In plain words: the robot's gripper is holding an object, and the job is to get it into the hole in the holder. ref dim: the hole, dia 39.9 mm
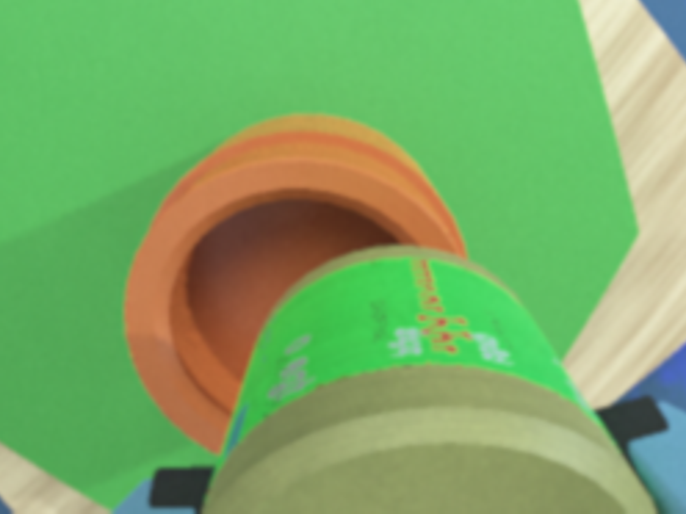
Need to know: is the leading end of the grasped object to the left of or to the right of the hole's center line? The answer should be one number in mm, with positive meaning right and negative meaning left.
13.3
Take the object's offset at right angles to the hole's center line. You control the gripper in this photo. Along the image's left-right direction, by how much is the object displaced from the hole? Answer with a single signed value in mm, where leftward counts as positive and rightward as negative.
-13.3 mm
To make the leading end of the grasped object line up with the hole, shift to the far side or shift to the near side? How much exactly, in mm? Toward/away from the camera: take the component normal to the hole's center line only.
2.0 mm to the near side
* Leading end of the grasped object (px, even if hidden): (397,373)
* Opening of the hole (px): (299,327)
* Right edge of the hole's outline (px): (434,322)
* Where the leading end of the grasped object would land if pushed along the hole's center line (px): (389,337)
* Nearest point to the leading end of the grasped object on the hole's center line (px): (294,363)
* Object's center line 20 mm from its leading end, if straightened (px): (409,436)
